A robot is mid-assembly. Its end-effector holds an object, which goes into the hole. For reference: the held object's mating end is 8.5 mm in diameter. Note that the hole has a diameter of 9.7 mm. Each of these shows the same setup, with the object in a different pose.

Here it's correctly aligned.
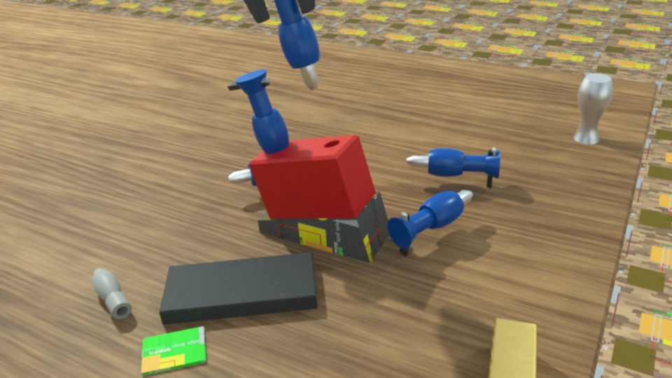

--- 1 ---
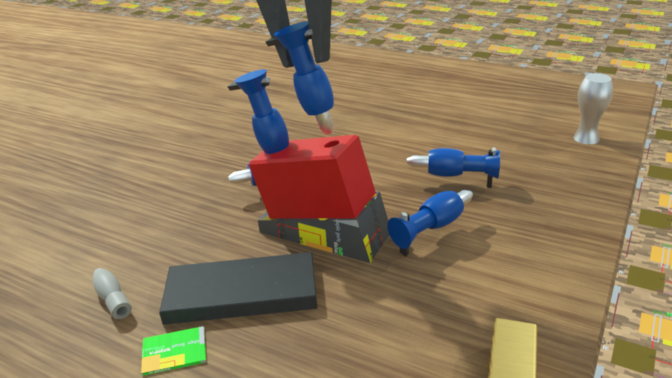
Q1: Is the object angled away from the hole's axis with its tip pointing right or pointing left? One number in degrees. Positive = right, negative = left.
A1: 1.5
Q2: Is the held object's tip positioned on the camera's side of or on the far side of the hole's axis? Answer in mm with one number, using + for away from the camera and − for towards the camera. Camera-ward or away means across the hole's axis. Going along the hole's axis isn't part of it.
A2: -1.5
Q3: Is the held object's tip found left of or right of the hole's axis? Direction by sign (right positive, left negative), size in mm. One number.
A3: 0.3
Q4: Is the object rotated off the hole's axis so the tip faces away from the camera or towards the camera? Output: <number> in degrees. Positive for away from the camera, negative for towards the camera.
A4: 1.7
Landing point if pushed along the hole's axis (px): (332, 144)

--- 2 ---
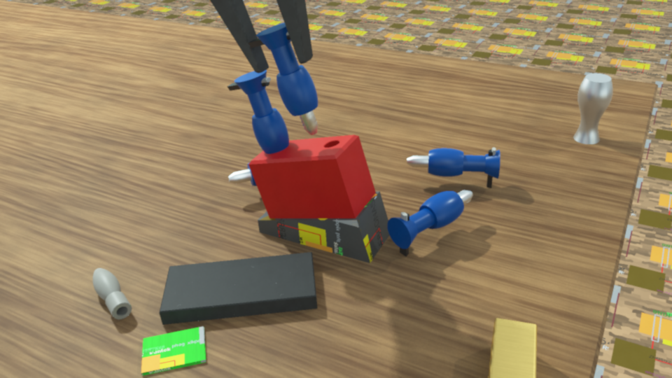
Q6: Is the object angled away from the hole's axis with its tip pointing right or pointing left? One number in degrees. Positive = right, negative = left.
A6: 2.3
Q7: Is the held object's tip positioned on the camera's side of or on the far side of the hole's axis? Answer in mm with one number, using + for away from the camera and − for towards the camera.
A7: -1.6
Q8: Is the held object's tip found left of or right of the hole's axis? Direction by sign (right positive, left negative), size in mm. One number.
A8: -8.2
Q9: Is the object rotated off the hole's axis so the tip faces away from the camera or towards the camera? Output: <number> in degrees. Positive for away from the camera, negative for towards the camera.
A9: 0.0
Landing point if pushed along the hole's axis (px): (319, 148)

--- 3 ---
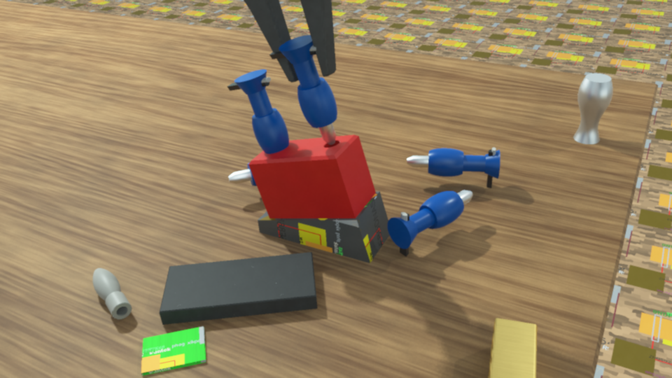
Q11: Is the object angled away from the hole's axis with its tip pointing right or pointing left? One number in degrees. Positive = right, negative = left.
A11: 1.3
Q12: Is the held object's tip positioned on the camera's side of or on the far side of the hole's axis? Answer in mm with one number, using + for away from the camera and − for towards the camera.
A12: 0.1
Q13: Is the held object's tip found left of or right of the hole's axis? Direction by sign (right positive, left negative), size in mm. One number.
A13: 0.1
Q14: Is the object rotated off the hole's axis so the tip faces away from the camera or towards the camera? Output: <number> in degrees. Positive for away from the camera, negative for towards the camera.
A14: 6.1
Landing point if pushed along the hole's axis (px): (331, 143)

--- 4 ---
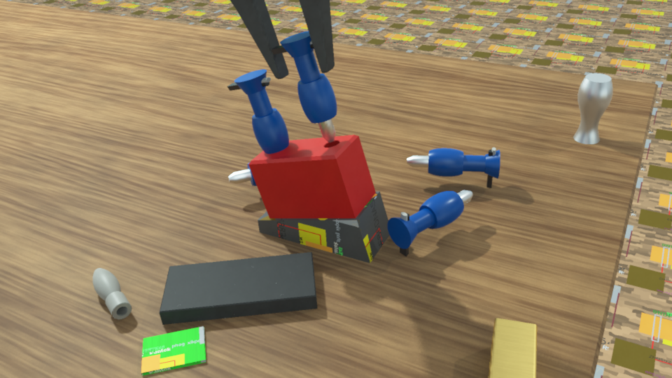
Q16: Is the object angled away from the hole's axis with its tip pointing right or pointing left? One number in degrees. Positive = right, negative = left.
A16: 0.1
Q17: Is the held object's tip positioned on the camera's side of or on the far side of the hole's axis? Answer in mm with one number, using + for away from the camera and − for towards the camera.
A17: 0.2
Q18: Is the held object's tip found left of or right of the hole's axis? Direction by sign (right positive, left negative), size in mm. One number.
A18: 0.2
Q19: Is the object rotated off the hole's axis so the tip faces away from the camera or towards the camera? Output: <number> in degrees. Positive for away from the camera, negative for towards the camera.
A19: 0.5
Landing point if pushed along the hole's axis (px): (332, 143)

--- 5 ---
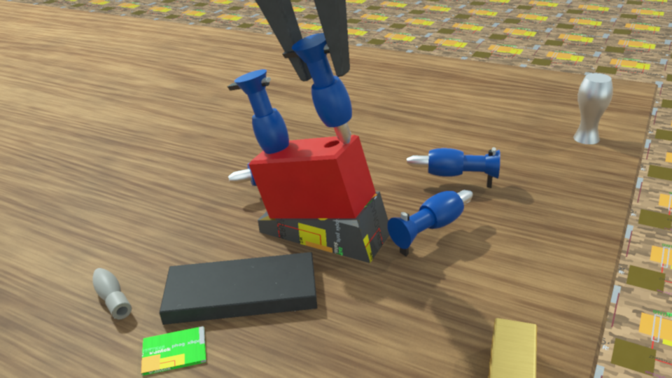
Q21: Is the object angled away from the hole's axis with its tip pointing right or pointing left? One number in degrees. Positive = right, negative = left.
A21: 2.5
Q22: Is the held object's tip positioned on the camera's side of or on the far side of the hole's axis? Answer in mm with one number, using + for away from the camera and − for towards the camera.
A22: -6.4
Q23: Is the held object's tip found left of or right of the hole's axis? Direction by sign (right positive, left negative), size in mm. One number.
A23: 8.7
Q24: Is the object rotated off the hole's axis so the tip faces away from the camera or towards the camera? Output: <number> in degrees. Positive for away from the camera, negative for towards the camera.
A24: 7.2
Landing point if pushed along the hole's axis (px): (346, 142)

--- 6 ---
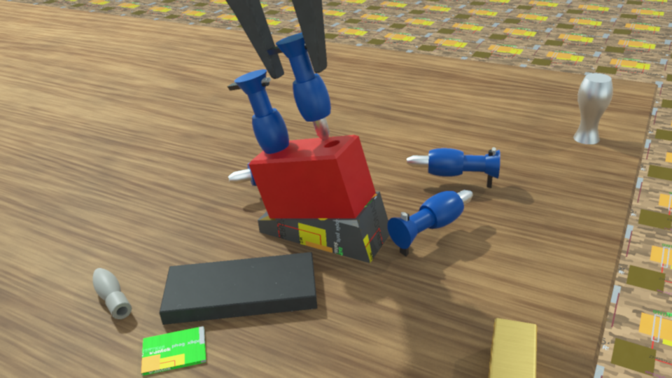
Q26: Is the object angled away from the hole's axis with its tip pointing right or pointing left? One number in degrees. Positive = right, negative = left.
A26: 0.0
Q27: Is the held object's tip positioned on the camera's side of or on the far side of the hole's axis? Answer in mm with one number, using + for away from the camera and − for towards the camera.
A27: 11.3
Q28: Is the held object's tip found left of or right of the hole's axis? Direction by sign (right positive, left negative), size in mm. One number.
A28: -2.8
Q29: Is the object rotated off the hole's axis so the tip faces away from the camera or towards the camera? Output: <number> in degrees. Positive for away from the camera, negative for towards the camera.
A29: 0.0
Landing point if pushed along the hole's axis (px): (325, 139)

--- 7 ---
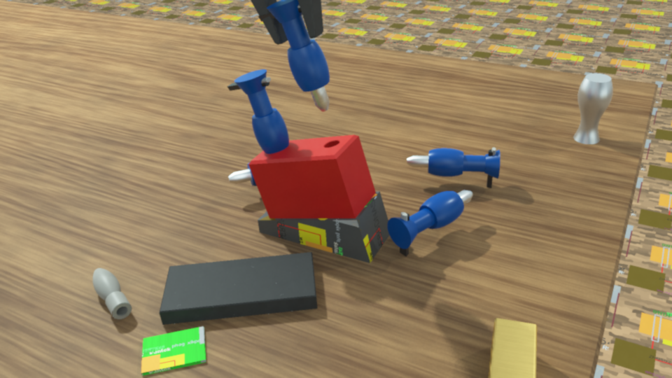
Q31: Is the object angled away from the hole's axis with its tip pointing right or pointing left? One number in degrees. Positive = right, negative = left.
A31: 2.5
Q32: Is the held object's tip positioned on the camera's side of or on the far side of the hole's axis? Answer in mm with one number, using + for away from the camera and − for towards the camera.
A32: -4.4
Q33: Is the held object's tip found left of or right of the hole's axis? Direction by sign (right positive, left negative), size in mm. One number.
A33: 2.3
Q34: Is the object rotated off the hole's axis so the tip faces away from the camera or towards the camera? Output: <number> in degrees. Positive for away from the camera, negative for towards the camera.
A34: 1.0
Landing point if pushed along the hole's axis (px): (336, 145)
